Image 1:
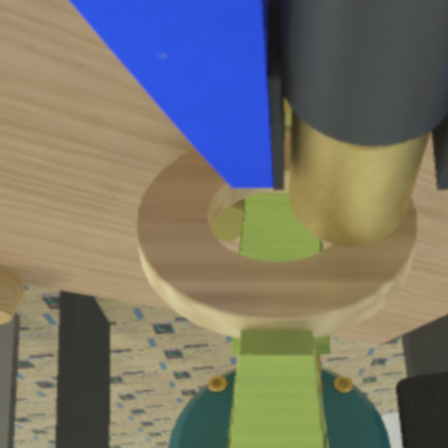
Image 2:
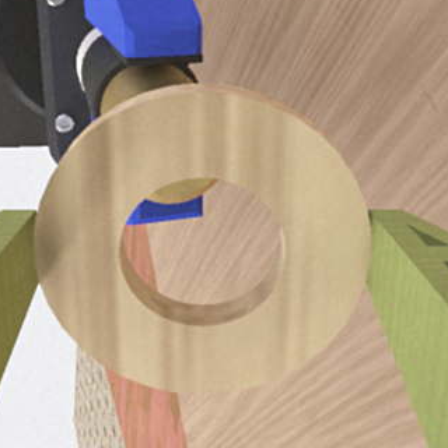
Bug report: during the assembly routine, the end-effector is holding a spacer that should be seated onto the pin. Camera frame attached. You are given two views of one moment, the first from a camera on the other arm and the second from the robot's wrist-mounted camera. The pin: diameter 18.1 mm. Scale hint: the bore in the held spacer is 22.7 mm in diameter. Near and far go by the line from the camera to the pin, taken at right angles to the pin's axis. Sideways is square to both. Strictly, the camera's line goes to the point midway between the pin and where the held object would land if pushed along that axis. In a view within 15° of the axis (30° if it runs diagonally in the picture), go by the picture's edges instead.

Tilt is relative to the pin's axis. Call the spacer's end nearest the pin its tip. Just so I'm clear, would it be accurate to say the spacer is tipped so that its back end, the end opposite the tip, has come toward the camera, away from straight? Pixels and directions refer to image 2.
Yes
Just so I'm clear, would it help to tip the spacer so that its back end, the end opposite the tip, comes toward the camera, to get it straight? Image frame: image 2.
No
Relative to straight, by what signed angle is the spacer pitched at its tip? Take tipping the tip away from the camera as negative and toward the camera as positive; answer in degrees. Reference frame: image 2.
-7.5°
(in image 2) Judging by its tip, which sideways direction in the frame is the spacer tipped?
Right
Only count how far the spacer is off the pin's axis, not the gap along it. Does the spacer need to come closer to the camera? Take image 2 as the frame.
Yes.
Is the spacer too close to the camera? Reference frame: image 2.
No.
